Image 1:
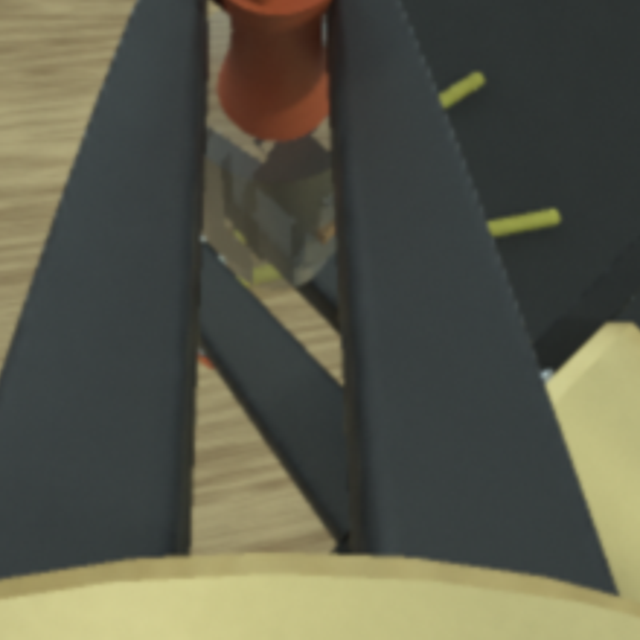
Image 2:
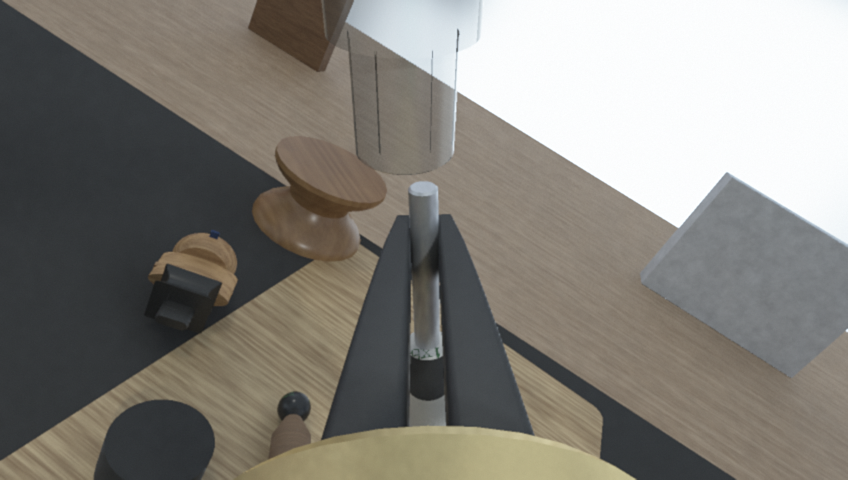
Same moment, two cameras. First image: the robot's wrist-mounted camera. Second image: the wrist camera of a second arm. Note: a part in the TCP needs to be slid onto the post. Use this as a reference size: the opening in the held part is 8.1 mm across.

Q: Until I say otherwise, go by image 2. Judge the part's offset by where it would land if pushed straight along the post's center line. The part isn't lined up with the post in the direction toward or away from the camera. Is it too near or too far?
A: Too near

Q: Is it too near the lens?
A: Yes

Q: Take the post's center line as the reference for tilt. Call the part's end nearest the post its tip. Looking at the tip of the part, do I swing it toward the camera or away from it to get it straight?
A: Toward

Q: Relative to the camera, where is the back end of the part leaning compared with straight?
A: Toward the camera

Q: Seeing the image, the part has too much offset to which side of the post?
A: The left

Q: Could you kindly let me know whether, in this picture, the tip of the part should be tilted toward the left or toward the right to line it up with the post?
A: The tip should be tilted toward the right.
